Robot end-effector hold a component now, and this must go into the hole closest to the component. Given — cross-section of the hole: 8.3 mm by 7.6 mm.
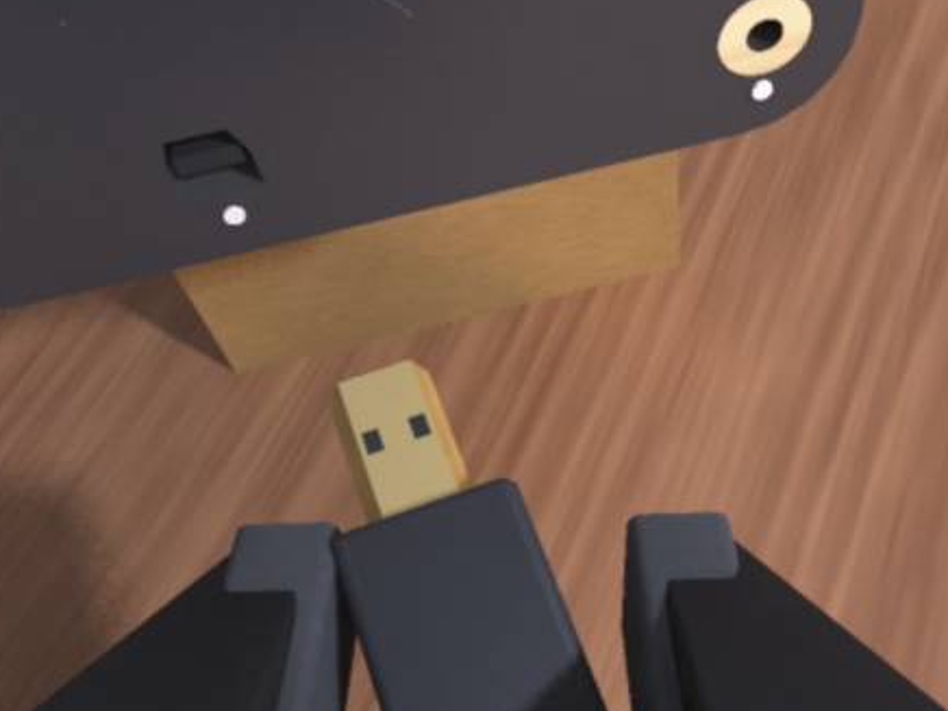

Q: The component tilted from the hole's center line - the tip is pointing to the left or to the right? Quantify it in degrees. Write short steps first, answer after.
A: Tip at (379, 390)
20 mm back along its center line: (464, 630)
If it were straight, that would be at (417, 629)
The difference has a component of 49.9 px to the right
At about 14.67 px/mm, that's 49.9 / 14.67 = 3.4 mm
Its back end leans asin(3.4 / 20) = 10° that way, so its tip points to the left
=> 10° left
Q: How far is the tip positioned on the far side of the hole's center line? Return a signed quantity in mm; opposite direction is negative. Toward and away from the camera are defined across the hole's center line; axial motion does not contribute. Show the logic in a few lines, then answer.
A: Tip at (379, 390), hole at (209, 166)
Gap along the axis ≈ 31.2 mm
Pushed straight in, it lands at (337, 123)
Its miss has a component of 36.7 px nearer to the camera
Scale that way ≈ 8.27 px/mm
Offset = 36.7 / 8.27 = 4.4 mm
=> -4.4
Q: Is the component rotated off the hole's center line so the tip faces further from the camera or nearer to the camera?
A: Nearer
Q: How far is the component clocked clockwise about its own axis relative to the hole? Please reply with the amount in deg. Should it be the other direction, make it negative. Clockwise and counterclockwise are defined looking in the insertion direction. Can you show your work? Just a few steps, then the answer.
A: Across its tip, its midline runs from (329, 407) to (428, 374)
Matched to the hole, that would run from (330, 408) to (428, 372)
So it's rolled about 5° clockwise
=> 5
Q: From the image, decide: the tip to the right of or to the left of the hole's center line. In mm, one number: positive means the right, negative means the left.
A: 12.0
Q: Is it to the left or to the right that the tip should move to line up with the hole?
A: Left
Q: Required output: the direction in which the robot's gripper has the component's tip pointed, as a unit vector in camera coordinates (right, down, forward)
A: [-0.36, -0.84, 0.41]
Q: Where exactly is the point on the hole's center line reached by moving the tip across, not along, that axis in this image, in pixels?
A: (225, 440)
